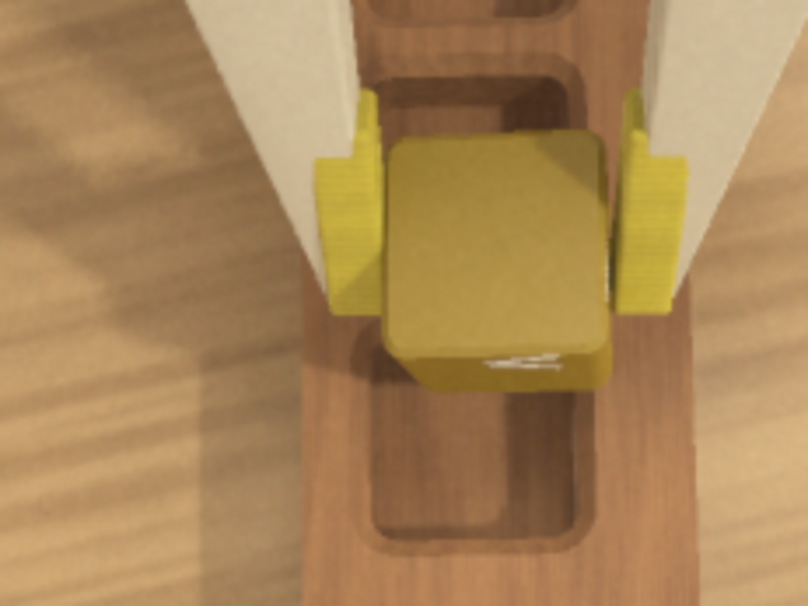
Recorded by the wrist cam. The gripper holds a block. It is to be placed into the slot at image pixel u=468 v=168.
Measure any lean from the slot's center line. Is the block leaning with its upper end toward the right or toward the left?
Its upper end is leaning toward the left.

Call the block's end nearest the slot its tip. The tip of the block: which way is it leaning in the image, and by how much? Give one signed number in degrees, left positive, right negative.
-6.0°

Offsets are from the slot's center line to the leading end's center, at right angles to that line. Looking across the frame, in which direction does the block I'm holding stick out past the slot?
To the right.

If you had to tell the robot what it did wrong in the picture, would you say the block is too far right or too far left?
I'd say it's too far right.

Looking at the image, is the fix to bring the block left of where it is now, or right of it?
The fix is to bring it left.

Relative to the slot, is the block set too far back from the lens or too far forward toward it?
Too far forward toward the lens, 16.3 mm.

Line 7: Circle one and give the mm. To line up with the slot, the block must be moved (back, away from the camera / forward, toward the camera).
Back, away from the camera, 16.3 mm
